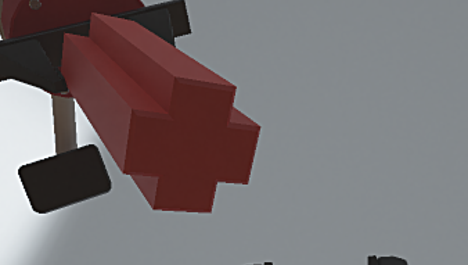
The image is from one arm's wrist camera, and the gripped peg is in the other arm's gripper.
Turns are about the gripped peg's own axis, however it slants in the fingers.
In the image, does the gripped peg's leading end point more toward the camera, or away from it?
toward

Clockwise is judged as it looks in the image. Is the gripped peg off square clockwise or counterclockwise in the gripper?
clockwise

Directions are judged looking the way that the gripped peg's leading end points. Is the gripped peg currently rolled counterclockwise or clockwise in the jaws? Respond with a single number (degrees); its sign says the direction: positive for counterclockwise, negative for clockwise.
+23
